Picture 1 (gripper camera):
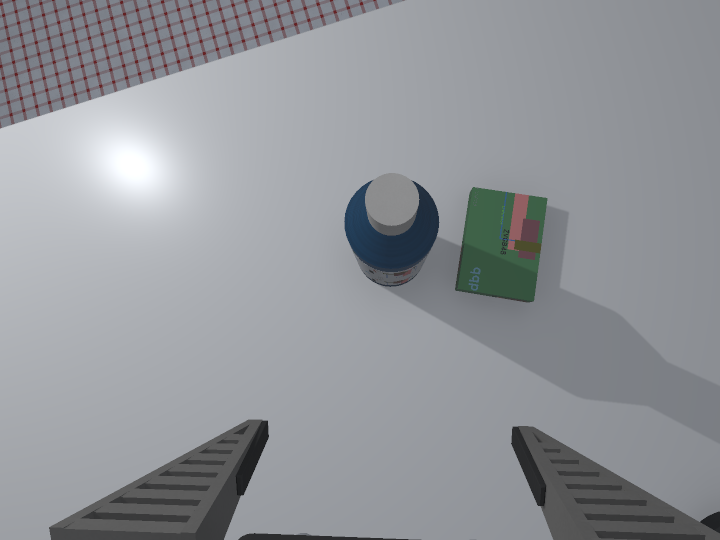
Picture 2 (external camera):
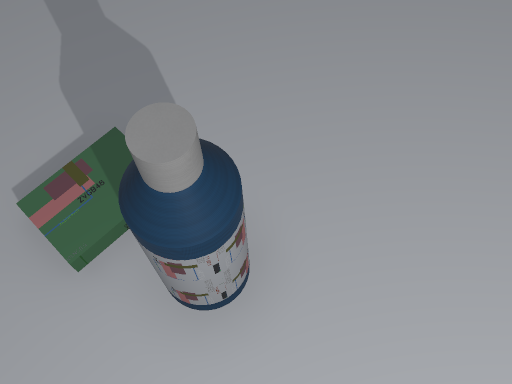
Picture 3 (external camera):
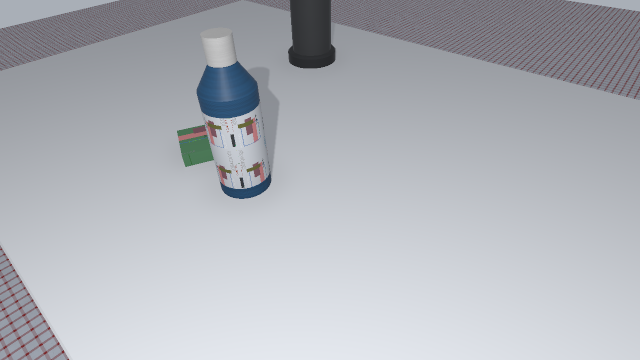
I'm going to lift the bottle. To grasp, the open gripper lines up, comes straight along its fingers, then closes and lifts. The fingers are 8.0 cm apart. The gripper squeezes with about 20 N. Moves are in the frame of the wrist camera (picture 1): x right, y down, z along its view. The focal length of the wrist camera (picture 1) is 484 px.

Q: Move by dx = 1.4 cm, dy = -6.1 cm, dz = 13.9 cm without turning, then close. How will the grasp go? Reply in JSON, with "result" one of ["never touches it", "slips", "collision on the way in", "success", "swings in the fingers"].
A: {"result": "slips"}

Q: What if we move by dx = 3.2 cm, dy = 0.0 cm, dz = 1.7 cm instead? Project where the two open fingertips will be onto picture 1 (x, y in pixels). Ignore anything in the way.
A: (363, 413) and (585, 418)
